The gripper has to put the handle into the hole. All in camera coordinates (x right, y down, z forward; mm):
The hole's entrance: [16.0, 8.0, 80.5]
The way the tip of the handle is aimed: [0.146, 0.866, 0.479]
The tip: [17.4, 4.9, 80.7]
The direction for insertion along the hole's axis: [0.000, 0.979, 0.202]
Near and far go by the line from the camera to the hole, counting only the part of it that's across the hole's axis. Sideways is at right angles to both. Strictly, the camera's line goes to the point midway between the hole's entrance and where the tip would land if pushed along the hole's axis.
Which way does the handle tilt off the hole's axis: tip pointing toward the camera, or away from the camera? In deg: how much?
18.6° away
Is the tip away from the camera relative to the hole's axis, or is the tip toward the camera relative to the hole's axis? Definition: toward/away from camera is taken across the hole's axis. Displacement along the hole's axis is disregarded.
Away
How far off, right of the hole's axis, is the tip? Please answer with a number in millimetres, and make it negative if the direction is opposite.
1.2
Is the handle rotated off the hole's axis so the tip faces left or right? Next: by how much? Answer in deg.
4.7° right
